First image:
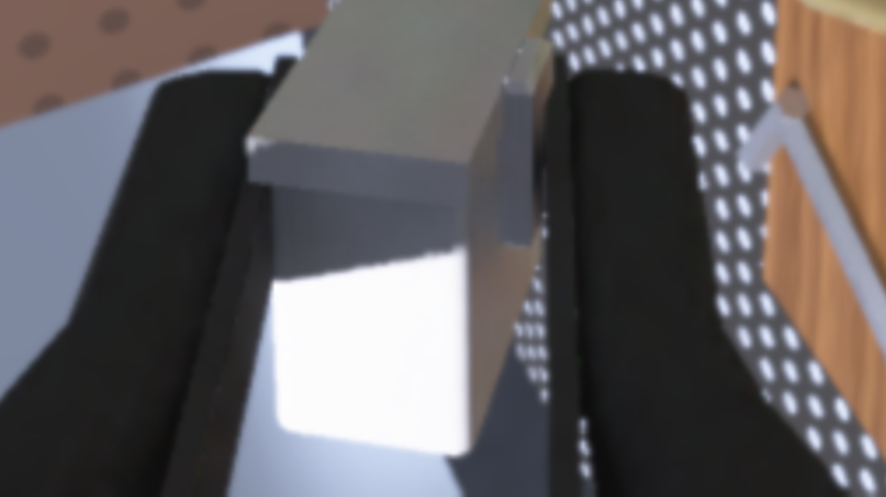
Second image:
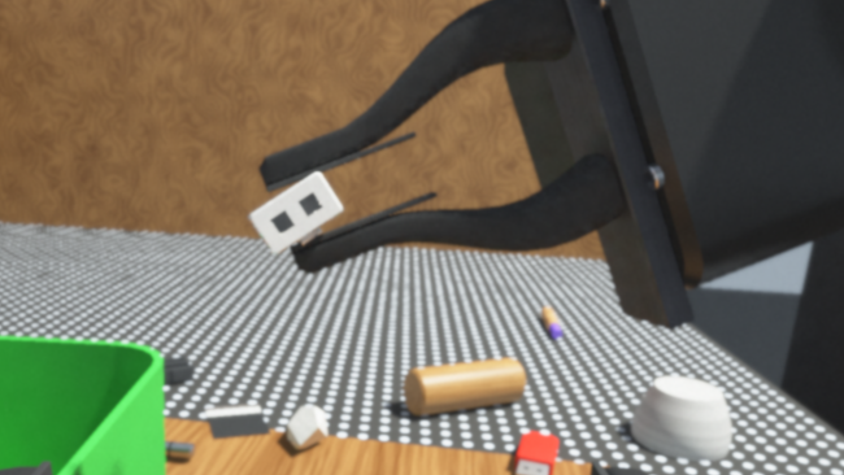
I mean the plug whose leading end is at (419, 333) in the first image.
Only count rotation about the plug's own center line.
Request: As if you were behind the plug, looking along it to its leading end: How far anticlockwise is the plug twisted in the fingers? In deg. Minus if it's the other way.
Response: -12.1
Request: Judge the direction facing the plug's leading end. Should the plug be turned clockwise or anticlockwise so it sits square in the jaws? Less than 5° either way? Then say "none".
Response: Clockwise
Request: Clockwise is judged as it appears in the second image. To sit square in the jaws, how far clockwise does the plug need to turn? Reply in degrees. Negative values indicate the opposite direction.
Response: 12.1
